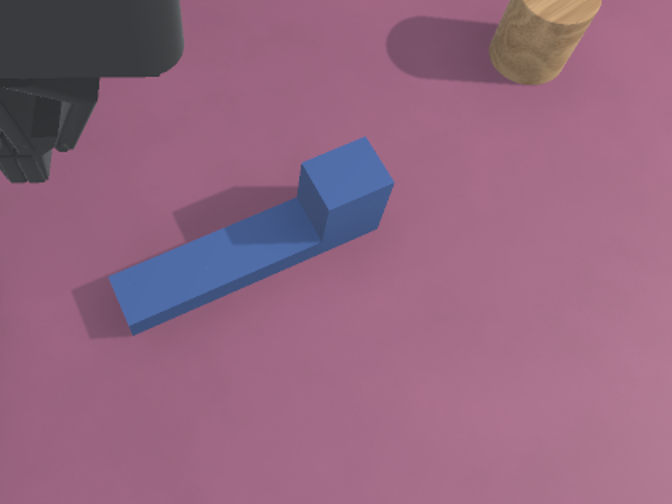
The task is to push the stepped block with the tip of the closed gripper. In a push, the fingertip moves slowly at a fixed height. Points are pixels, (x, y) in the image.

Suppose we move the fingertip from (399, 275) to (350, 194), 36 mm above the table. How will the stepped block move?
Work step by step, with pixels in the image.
In the image, it goes mostly up.
The center of mass is at (280, 230). Projected to the push's height, it's at (282, 215).
The push's line passes right of the center of mass.
Pushing up, right of the center of mass, turns it counterclockwise.
Answer: It slides, and turns counterclockwise by about 15° (seen from above).
